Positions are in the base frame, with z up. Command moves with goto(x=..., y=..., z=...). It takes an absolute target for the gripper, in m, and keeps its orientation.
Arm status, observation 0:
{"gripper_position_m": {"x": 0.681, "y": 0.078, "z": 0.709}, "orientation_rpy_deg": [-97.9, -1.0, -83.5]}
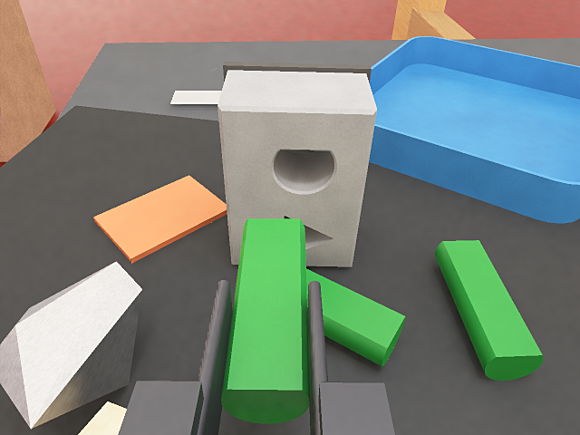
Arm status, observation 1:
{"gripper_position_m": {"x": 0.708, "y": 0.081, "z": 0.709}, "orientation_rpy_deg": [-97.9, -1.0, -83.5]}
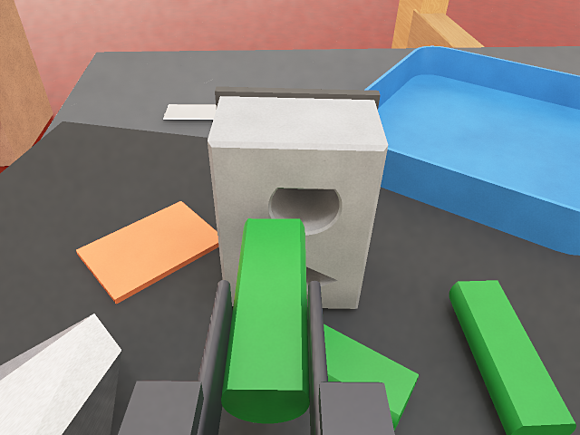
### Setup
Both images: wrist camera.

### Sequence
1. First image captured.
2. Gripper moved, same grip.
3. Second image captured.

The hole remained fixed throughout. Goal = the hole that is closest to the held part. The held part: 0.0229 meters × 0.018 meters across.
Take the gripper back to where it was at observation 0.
goto(x=0.681, y=0.078, z=0.709)

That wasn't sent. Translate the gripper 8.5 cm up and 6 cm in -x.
goto(x=0.648, y=0.081, z=0.794)
